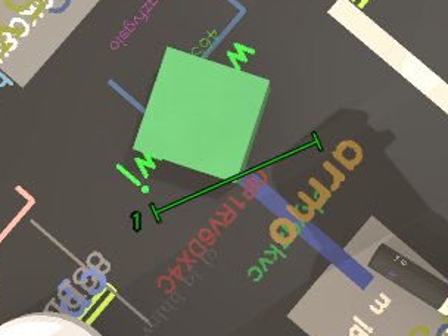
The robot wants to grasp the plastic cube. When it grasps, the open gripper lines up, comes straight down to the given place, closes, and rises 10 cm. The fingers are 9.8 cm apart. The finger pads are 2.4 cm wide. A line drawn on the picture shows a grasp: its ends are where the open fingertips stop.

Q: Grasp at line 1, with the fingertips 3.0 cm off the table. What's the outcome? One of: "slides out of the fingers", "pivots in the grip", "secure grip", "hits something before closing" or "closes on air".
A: slides out of the fingers
